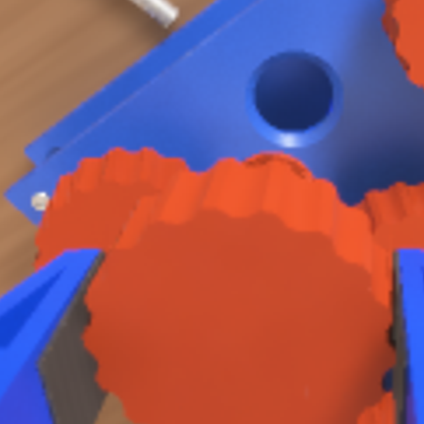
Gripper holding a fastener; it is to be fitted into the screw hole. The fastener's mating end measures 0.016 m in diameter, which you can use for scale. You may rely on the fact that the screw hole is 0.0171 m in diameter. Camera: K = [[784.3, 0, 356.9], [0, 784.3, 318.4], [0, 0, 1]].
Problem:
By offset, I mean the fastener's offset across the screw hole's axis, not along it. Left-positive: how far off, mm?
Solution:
7.1 mm

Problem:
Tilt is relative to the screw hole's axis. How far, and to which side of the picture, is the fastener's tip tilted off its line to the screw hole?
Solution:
8.1° to the right

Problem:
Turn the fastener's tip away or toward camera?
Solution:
toward
